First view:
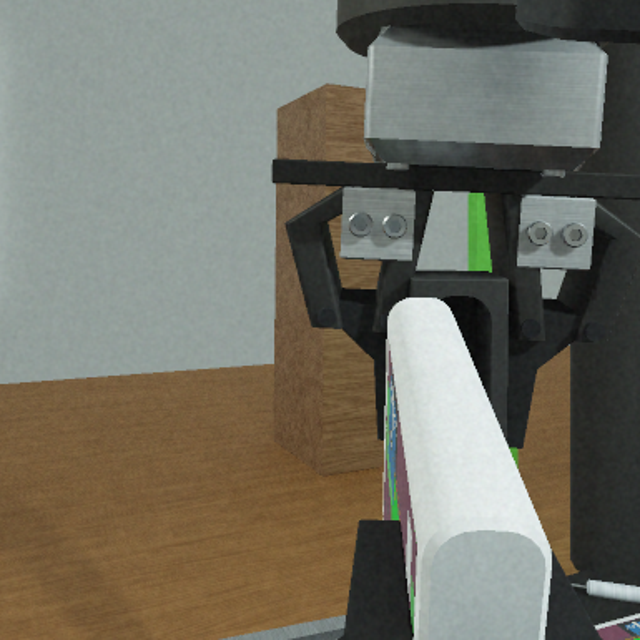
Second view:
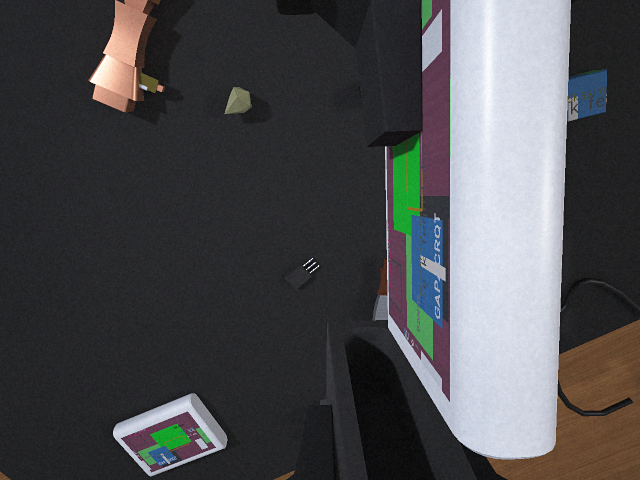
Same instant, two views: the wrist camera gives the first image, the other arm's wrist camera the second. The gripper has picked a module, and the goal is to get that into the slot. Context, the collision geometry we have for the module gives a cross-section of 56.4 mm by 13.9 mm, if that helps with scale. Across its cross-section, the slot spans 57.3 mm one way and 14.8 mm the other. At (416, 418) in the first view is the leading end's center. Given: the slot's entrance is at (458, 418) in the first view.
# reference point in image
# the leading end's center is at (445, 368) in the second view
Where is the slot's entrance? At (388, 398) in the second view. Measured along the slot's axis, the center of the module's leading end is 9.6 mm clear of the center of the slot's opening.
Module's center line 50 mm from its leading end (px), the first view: (449, 596)
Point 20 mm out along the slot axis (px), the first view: (472, 448)
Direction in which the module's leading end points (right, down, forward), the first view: [0.01, -0.25, 0.97]
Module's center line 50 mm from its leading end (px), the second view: (445, 112)
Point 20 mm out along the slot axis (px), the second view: (394, 316)
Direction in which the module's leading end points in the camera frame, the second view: [0.04, 0.99, 0.11]
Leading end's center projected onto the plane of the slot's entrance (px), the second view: (440, 407)
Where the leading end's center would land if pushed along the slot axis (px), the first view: (413, 405)
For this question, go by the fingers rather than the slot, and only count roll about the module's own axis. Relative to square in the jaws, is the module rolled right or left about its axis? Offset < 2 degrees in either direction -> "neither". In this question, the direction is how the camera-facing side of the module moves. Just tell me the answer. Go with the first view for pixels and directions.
neither
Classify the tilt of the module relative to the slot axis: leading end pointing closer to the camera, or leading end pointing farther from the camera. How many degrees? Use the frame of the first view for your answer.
Closer, 13 degrees
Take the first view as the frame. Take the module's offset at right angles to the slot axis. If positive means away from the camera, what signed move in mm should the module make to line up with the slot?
+6.2 mm
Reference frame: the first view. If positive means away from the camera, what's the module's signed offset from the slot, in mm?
-6.2 mm
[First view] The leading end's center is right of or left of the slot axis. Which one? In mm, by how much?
Left, 8.9 mm
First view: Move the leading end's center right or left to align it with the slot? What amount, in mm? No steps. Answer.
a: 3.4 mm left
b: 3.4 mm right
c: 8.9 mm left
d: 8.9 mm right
d
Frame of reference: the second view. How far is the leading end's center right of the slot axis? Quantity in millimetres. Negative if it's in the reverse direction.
10.8
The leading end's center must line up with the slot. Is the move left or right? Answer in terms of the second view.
Left
